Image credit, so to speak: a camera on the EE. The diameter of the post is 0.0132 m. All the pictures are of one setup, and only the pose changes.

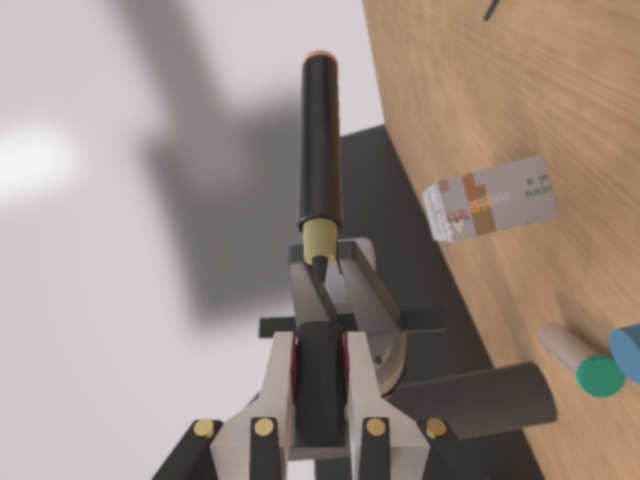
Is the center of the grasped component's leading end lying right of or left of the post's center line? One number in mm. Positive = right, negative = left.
0.0
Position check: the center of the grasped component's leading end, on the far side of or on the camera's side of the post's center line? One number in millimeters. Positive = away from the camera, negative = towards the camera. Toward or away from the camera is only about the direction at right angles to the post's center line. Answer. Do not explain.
0.0
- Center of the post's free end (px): (320, 282)

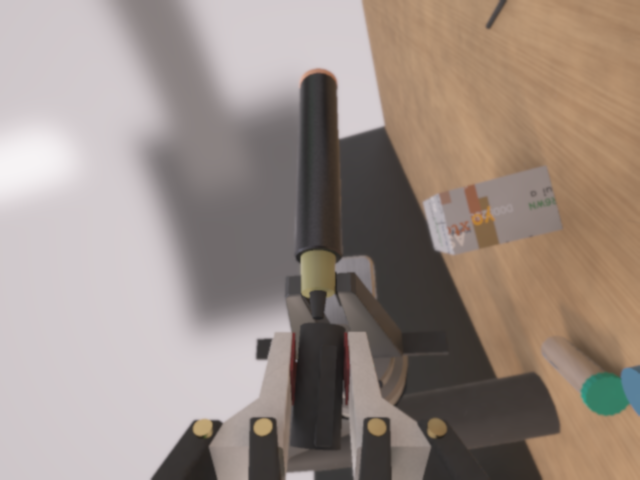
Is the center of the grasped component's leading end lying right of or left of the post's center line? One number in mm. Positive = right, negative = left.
1.7
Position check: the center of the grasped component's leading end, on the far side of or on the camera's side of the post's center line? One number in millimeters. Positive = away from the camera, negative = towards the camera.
-0.2
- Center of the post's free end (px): (318, 318)

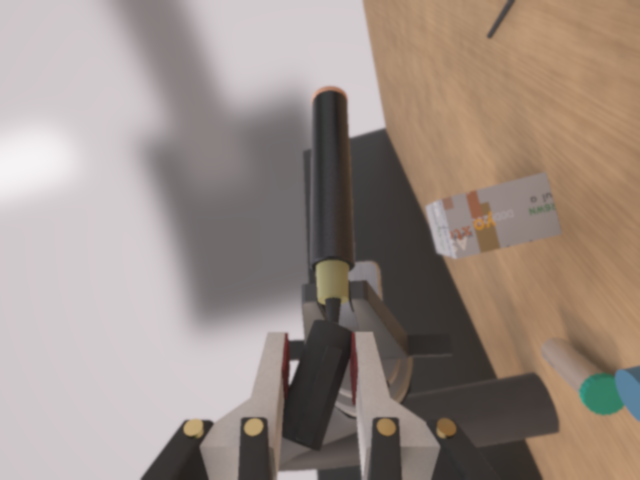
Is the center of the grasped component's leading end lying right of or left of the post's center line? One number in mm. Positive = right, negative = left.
0.6
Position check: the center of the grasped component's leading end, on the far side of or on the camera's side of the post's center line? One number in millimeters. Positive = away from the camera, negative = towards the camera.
-11.3
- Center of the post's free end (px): (333, 323)

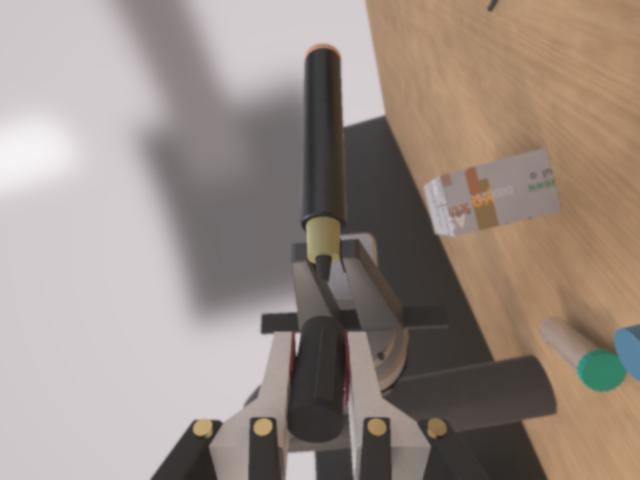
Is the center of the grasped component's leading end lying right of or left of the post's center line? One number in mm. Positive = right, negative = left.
-0.2
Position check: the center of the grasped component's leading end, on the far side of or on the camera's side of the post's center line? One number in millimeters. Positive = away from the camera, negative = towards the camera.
5.4
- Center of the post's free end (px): (323, 281)

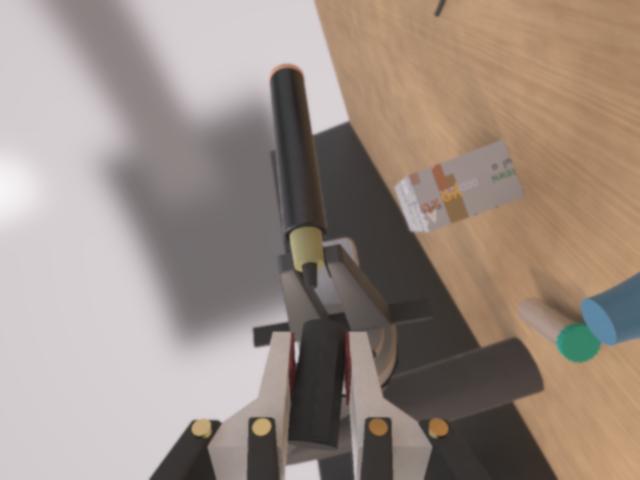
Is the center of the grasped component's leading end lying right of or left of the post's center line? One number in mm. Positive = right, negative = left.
3.0
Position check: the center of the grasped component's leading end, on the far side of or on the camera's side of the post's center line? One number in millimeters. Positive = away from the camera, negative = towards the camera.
-6.6
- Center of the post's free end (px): (312, 287)

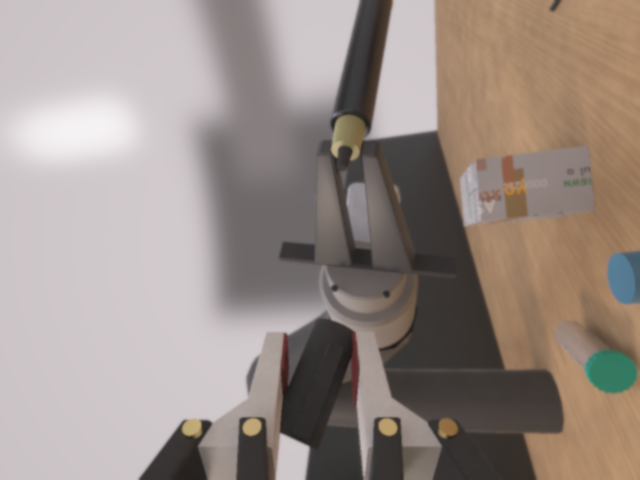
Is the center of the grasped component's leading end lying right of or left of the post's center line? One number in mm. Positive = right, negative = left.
9.5
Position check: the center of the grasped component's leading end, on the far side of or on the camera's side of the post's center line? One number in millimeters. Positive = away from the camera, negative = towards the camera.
7.5
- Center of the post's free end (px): (341, 168)

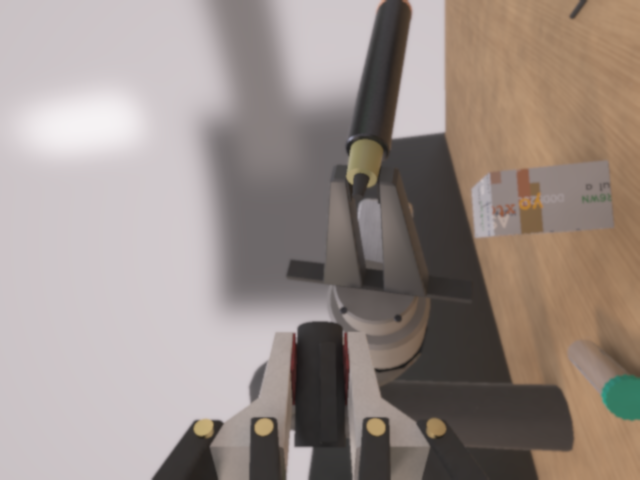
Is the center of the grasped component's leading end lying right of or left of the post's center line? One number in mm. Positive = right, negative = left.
-4.0
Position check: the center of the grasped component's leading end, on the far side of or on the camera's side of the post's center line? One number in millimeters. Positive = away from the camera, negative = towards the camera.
11.1
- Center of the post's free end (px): (357, 197)

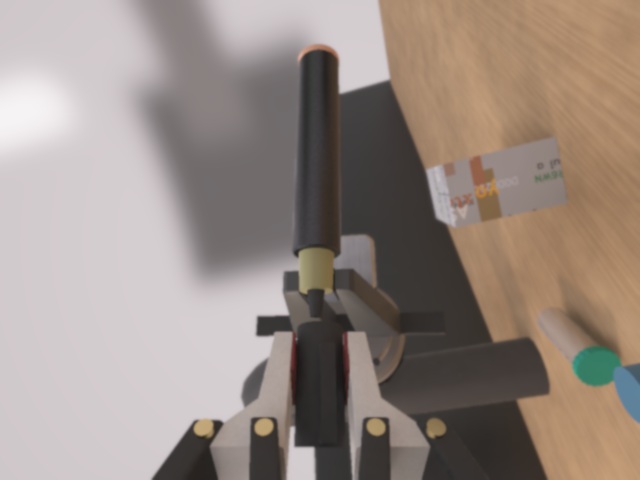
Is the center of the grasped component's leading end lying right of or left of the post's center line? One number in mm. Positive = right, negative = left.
1.6
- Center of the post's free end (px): (315, 316)
